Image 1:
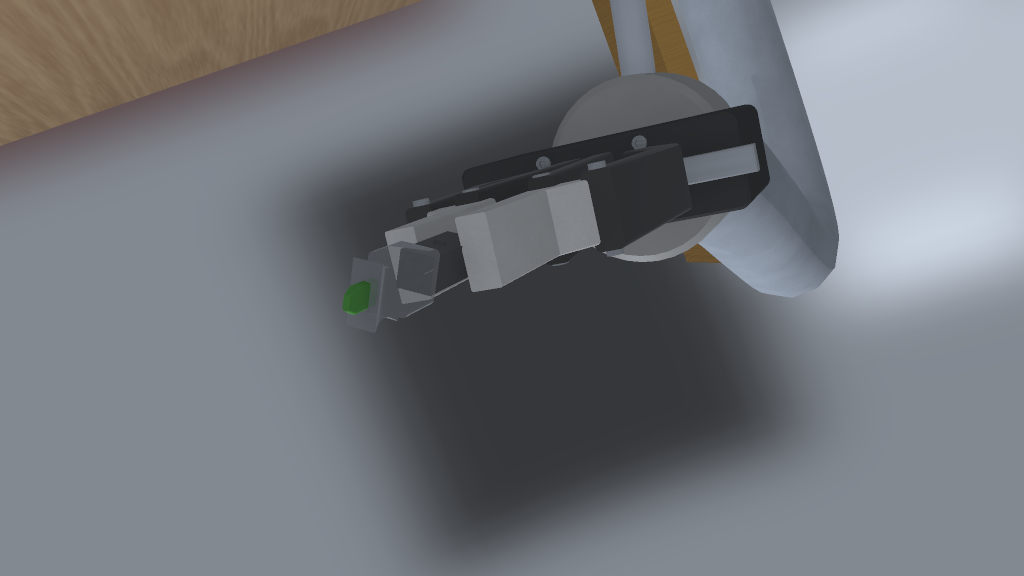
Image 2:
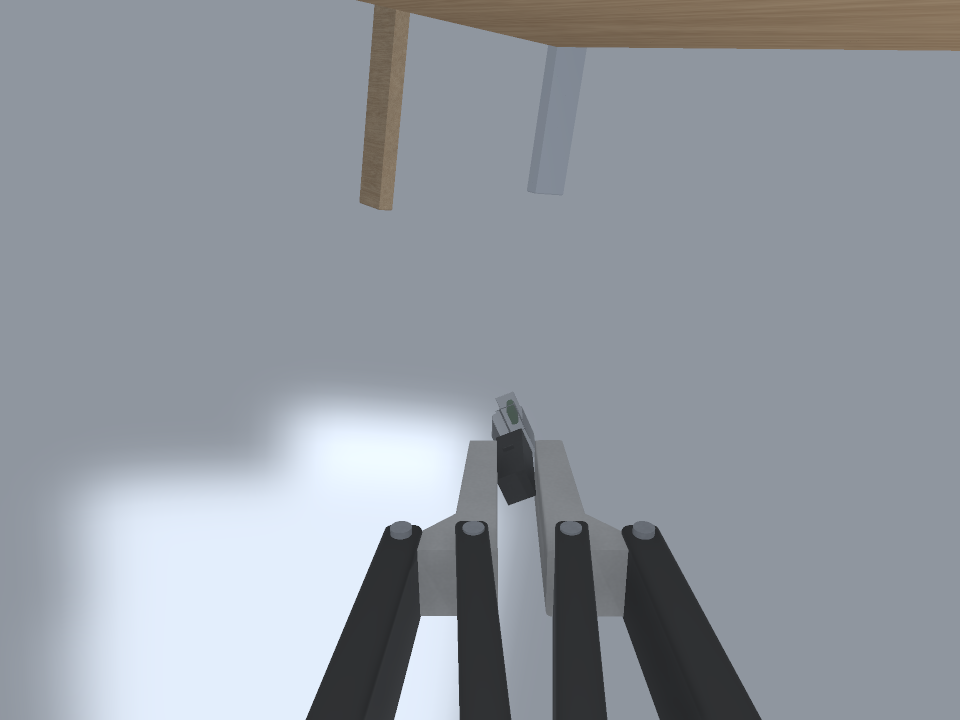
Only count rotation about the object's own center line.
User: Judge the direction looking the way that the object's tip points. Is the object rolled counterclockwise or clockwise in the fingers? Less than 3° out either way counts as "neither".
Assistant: counterclockwise
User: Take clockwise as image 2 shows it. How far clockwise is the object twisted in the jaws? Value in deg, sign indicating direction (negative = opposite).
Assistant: -23
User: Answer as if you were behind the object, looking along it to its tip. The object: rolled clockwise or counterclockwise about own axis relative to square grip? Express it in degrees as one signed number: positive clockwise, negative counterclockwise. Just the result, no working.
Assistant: -23
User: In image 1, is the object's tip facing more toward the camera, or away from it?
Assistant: toward
